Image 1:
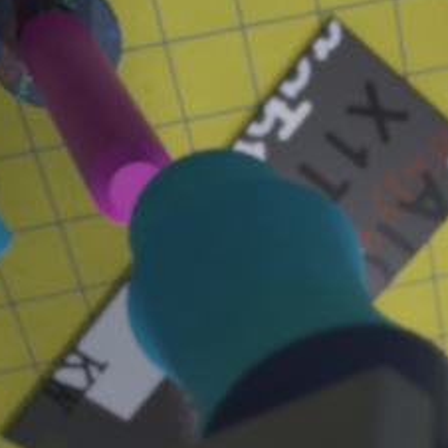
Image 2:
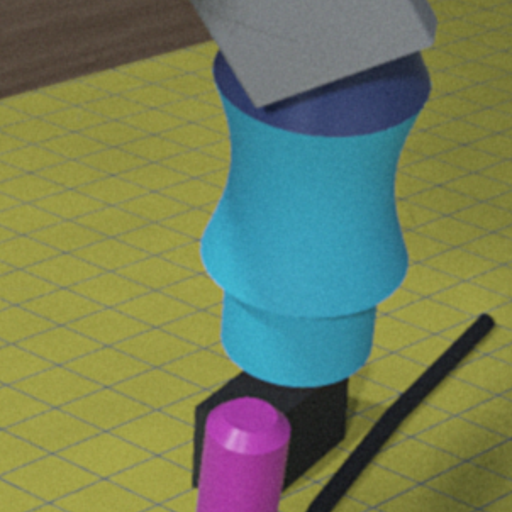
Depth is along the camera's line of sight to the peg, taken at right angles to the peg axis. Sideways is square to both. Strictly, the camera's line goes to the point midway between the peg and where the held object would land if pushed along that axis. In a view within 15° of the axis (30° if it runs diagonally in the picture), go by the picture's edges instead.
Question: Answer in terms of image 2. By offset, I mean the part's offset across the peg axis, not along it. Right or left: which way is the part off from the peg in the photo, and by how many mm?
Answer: Right, 3.6 mm

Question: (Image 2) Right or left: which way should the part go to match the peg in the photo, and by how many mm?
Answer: Left, 3.6 mm

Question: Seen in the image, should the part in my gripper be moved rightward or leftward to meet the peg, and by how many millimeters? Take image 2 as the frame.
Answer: Leftward, 3.6 mm

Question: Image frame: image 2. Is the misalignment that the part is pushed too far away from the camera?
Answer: No

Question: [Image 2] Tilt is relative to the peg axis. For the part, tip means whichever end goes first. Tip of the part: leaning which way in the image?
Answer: Right
